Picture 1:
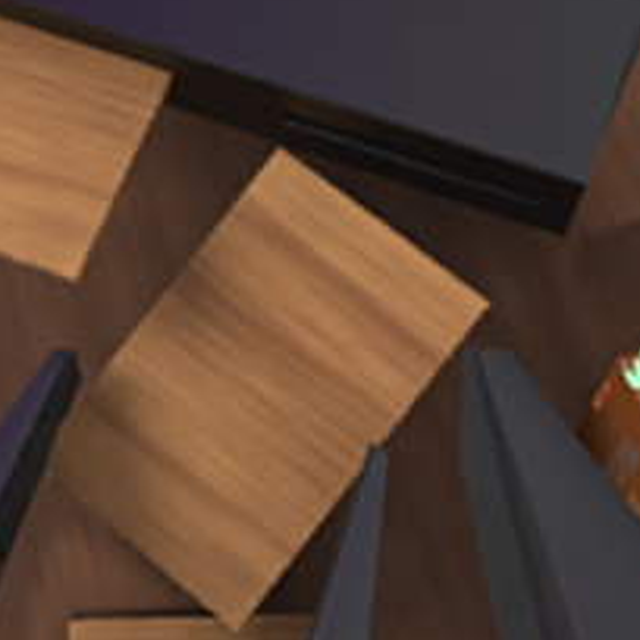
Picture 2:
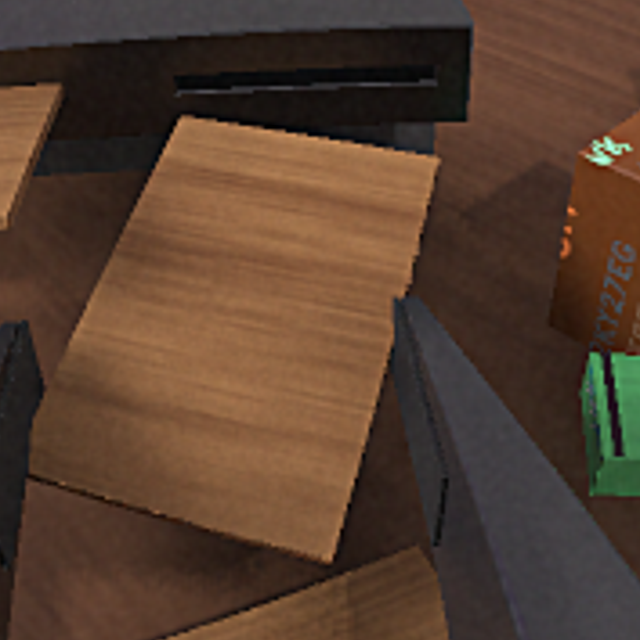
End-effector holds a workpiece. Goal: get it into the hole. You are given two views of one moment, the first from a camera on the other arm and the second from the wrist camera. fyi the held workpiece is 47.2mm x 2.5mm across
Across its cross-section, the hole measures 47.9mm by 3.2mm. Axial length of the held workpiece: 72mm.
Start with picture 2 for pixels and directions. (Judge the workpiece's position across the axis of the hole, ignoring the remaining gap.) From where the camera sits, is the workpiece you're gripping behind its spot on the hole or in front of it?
Behind
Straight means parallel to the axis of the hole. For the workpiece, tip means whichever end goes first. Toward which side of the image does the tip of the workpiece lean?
Right
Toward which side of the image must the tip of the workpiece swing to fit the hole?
Left
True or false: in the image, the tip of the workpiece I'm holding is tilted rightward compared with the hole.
True
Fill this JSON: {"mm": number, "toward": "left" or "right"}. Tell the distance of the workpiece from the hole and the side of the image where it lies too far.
{"mm": 1.2, "toward": "left"}
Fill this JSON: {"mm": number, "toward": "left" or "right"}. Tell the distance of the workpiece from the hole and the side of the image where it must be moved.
{"mm": 1.2, "toward": "right"}
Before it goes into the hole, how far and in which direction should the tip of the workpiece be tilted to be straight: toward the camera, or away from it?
16° away from the camera
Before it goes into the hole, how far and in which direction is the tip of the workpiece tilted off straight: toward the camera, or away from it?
16° toward the camera
